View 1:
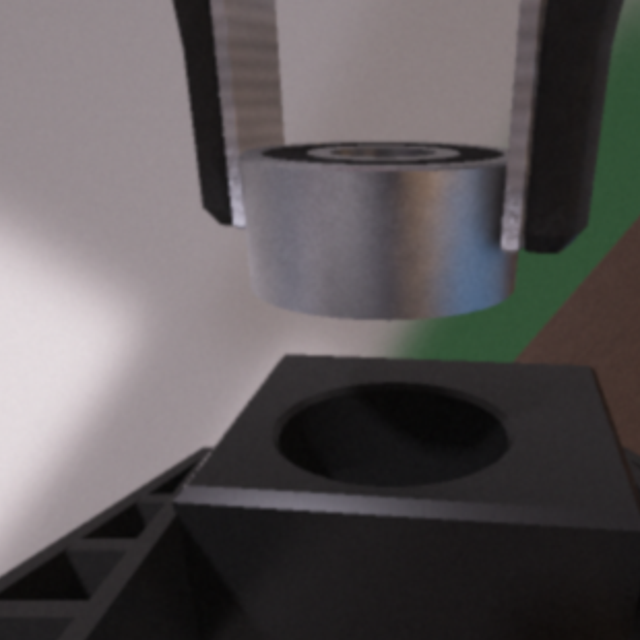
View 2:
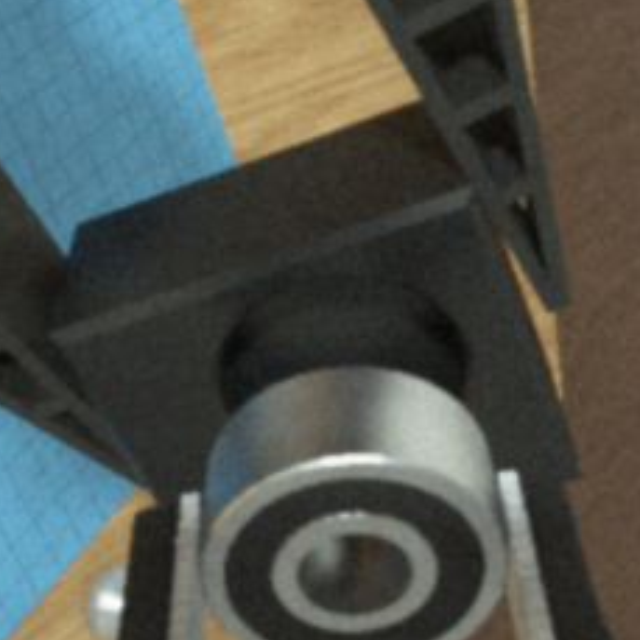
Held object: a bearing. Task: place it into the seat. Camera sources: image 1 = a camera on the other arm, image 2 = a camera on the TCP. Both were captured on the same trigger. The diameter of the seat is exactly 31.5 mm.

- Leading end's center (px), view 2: (349, 479)
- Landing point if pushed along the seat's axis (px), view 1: (384, 435)
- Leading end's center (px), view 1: (383, 281)
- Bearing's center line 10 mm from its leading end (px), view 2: (353, 546)
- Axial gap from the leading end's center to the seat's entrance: 20.4 mm
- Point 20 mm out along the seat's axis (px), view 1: (392, 279)
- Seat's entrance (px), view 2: (344, 384)
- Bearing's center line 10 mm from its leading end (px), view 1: (383, 191)
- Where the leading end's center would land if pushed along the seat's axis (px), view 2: (342, 365)
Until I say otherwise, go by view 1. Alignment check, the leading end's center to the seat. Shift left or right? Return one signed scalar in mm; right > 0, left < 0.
1.1
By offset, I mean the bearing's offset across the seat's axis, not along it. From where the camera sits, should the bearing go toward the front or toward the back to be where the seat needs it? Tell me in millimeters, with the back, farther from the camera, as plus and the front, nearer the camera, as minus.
+2.8 mm
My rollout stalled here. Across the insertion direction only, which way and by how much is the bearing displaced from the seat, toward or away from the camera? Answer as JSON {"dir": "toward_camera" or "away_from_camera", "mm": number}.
{"dir": "toward_camera", "mm": 2.8}
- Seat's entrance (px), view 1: (393, 426)
